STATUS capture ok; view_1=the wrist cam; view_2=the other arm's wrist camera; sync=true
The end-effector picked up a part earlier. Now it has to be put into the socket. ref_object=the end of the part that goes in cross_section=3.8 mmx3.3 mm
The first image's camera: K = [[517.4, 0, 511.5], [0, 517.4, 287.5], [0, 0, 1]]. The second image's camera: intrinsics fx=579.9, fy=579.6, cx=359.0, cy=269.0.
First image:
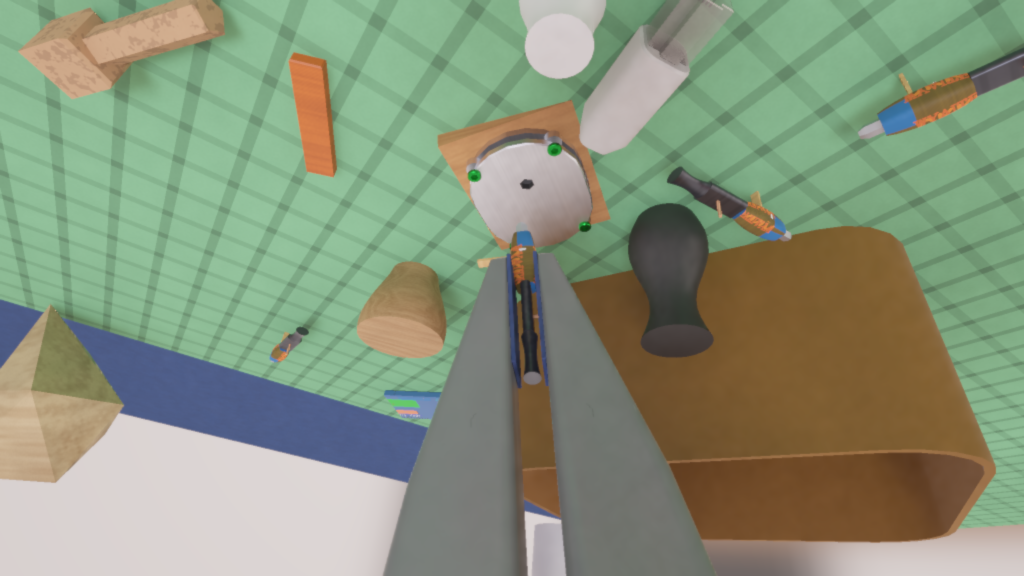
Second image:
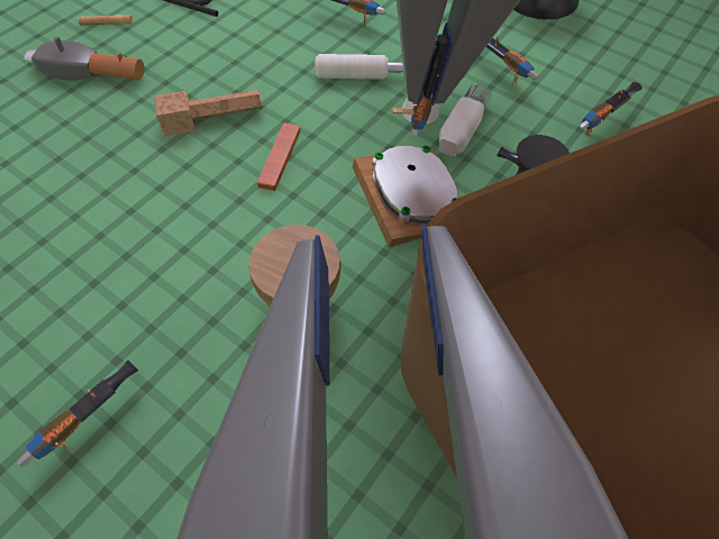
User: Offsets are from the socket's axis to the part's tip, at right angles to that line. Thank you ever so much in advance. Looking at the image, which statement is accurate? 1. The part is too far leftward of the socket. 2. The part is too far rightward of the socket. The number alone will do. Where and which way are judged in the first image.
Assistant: 1
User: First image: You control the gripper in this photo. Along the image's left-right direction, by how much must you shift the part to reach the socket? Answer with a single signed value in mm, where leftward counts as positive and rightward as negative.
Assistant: -2.6 mm
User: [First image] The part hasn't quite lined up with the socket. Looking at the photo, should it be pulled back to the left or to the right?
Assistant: It should be pulled back to the right.
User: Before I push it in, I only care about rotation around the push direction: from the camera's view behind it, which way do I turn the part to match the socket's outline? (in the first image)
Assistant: Counterclockwise
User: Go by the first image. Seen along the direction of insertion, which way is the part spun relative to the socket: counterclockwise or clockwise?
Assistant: It's spun clockwise.
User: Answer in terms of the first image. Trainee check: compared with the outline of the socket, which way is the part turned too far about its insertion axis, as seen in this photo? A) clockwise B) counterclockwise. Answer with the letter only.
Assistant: A
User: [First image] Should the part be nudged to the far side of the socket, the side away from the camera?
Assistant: Yes
